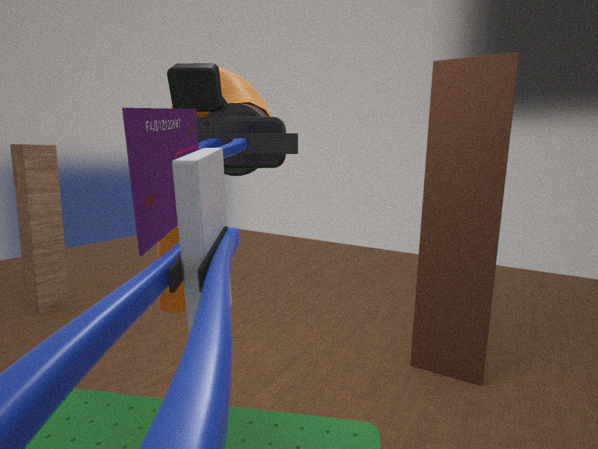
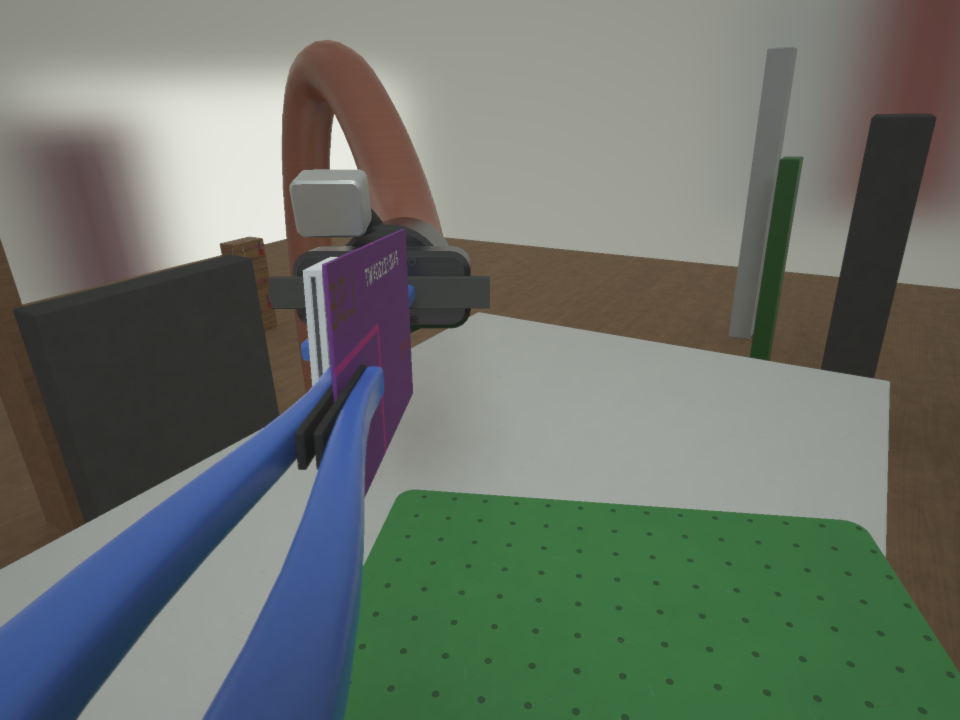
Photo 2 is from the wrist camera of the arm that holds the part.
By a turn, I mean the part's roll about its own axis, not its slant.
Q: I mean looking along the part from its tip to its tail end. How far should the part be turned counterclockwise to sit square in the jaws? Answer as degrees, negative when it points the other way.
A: +1
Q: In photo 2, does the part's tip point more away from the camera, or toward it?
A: away
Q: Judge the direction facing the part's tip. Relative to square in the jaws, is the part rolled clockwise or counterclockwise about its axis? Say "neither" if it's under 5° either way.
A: neither
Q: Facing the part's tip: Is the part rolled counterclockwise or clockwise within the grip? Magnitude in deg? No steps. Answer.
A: 1° clockwise
